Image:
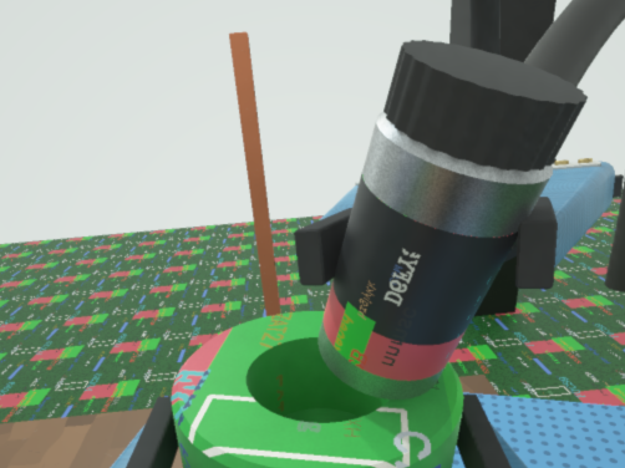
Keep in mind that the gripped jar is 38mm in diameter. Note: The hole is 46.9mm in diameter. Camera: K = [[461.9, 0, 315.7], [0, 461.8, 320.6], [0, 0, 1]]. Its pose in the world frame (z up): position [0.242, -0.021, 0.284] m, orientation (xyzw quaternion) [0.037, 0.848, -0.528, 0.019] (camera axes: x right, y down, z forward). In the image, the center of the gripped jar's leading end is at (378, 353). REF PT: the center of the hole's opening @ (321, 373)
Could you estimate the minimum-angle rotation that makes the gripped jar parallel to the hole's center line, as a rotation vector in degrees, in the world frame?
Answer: [15, 10, 1]

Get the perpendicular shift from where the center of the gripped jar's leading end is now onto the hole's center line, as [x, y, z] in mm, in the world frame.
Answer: [17.0, -1.0, 1.2]

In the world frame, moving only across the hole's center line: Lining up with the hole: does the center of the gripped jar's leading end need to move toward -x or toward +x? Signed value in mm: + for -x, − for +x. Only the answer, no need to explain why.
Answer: -17.0

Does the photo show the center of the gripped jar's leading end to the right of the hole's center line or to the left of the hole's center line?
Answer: right

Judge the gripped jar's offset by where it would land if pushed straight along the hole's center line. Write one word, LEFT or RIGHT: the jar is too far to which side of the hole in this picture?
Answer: RIGHT

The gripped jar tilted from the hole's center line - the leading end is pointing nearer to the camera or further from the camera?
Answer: further

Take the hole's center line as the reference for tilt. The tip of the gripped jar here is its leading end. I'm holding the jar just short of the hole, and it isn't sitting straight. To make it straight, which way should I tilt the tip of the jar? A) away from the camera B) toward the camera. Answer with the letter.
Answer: B

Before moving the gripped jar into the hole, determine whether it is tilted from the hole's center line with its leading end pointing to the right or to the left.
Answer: left

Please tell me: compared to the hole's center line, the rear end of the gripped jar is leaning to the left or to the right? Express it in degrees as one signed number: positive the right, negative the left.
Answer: 12

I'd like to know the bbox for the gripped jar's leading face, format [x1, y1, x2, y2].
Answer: [323, 316, 431, 398]

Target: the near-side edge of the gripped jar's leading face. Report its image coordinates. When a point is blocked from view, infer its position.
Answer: (376, 396)

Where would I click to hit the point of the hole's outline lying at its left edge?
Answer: (247, 370)

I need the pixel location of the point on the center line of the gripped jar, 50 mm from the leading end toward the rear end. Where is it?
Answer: (437, 206)

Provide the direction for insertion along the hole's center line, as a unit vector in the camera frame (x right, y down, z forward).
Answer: [0.00, 0.89, 0.46]

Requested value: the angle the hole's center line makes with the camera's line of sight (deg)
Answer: 56°

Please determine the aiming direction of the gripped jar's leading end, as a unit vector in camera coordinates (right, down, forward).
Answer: [-0.19, 0.73, 0.66]

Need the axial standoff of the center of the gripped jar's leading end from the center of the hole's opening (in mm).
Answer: 7.4 mm

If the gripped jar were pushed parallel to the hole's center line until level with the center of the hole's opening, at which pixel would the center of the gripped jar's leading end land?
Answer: (376, 374)
